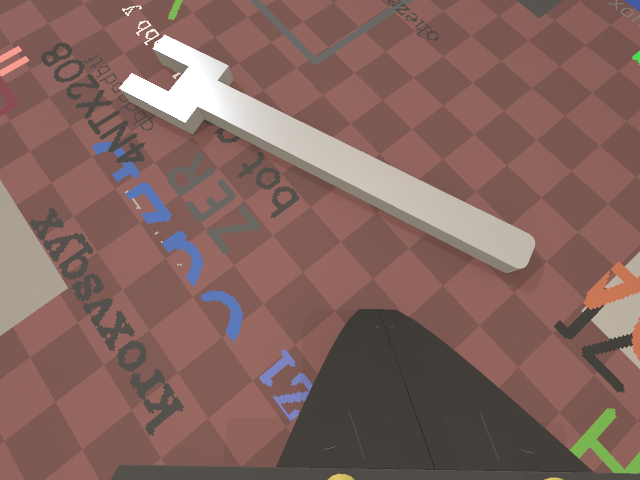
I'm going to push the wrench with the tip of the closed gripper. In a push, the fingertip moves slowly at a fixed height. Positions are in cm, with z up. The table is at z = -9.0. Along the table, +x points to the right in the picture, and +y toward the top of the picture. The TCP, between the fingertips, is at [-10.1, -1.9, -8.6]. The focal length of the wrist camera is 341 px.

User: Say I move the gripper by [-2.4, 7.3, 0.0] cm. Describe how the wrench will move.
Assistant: It slides, and turns counterclockwise by about 10° (seen from above).

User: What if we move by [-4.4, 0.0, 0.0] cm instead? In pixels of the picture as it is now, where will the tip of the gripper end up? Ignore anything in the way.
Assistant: [254, 317]

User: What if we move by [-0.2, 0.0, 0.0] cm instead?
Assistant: [371, 317]
